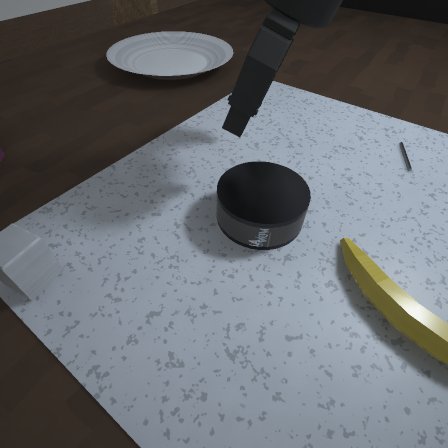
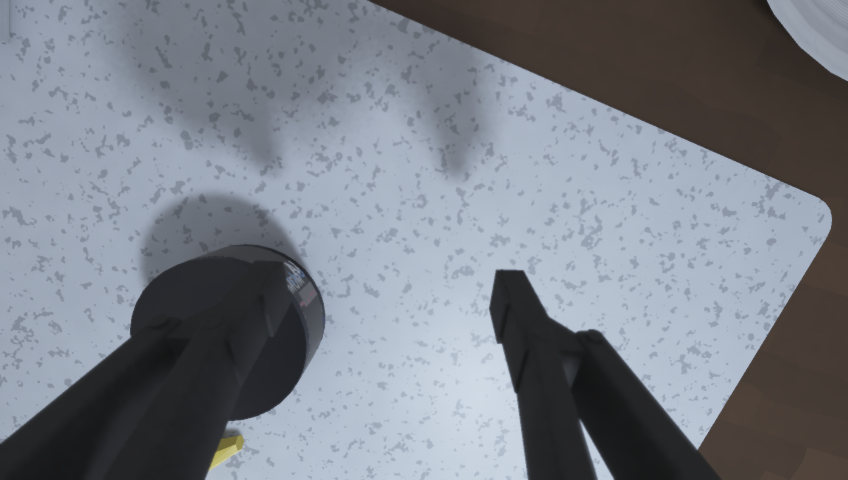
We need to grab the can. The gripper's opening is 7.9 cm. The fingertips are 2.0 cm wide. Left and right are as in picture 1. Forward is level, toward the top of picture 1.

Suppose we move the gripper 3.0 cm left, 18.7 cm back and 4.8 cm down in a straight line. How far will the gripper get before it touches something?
About 10.6 cm
